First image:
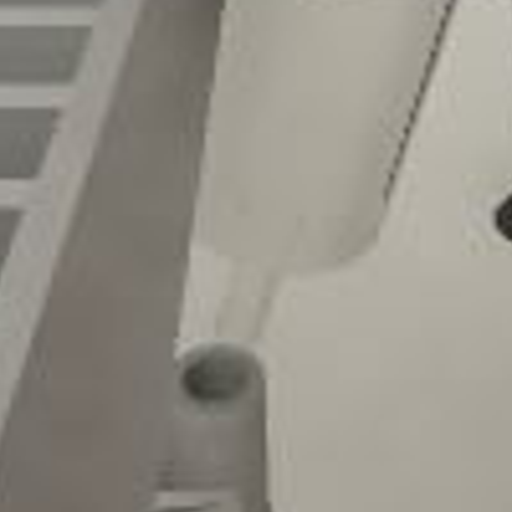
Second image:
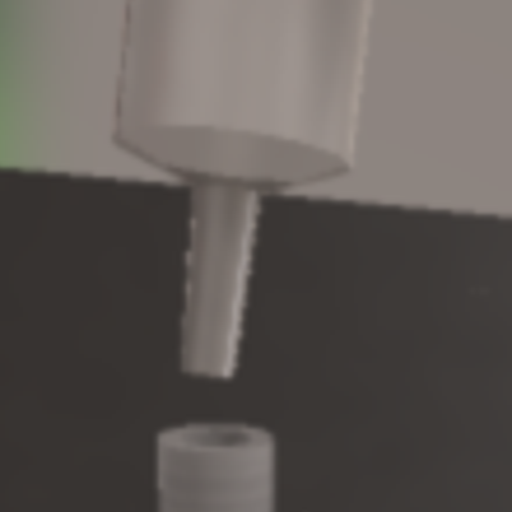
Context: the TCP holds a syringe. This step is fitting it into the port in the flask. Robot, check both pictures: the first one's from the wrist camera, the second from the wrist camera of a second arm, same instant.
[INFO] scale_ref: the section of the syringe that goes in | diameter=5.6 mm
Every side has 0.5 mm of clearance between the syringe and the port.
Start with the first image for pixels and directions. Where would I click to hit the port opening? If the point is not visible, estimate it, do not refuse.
(215, 378)
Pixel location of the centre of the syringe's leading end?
(237, 331)
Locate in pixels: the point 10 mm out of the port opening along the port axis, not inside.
(211, 297)
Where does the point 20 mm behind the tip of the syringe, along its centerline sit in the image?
(281, 179)
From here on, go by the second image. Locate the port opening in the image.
(215, 437)
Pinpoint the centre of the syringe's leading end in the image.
(206, 374)
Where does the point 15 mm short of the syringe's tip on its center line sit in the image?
(226, 195)
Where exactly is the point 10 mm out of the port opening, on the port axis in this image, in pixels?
(215, 319)
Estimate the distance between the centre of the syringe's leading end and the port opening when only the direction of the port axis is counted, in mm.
5.0
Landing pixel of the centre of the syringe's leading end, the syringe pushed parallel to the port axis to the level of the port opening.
(207, 431)
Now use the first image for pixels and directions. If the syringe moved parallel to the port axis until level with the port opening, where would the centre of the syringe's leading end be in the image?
(238, 371)
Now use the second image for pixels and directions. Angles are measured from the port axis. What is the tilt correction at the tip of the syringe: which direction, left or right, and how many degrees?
Right, 7°
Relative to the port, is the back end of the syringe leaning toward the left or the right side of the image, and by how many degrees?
Toward the right side, 7 degrees
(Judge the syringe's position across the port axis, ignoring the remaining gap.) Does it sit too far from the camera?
Yes.
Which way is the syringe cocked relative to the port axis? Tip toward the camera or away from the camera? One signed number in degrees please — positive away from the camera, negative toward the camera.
-13
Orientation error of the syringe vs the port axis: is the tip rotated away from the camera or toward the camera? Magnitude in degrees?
13° toward
